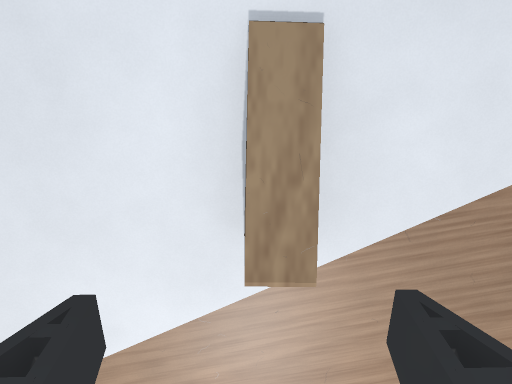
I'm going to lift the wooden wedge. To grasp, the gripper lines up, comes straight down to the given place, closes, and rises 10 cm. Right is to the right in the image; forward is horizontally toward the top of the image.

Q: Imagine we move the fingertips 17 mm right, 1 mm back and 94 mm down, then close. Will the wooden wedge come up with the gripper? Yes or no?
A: Yes

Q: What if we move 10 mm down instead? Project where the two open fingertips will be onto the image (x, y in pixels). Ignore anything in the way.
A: (114, 291) and (377, 287)

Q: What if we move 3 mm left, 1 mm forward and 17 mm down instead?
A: (109, 267) and (359, 263)

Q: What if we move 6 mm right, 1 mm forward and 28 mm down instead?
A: (154, 245) and (381, 243)

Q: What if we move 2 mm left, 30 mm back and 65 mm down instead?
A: (161, 261) and (323, 258)
